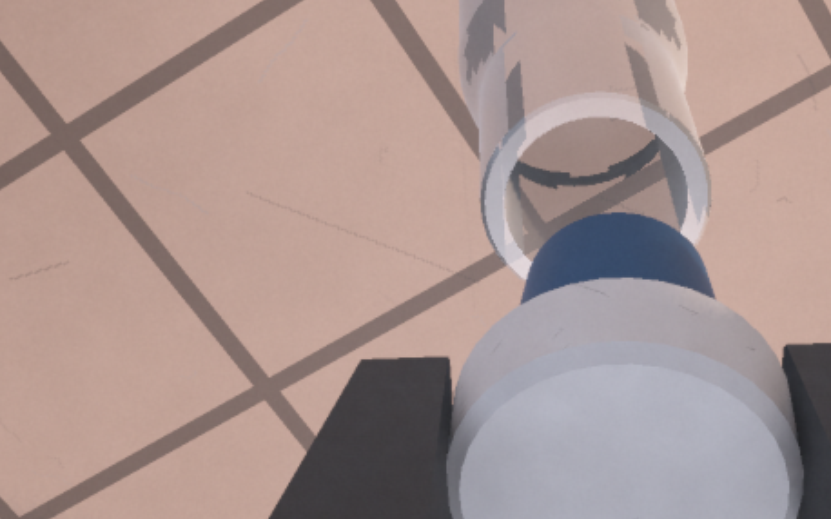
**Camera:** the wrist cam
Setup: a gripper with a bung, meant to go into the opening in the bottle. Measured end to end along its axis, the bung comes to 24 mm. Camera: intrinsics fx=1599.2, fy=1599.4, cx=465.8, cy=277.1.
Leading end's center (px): (617, 290)
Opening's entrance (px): (596, 202)
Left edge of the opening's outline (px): (506, 218)
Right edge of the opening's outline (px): (687, 186)
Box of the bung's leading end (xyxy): [526, 212, 708, 364]
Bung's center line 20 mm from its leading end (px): (621, 458)
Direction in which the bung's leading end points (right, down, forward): [0.06, -0.54, 0.84]
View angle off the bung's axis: 33°
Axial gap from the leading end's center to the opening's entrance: 23.5 mm
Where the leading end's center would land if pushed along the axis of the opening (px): (595, 166)
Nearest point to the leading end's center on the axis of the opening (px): (617, 330)
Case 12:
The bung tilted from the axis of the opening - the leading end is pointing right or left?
Right
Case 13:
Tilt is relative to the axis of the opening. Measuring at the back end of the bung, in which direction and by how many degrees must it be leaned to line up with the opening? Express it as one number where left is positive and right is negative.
-5°
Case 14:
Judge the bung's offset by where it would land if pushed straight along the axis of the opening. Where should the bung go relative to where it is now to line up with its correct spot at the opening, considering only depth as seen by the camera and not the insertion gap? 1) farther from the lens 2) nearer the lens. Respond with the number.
1
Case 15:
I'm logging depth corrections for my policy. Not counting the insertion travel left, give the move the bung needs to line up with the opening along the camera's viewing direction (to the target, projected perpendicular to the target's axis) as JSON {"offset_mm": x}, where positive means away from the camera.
{"offset_mm": 3.5}
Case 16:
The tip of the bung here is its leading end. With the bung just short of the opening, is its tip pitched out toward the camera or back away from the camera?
Out toward the camera
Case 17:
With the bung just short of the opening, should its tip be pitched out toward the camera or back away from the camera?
Back away from the camera
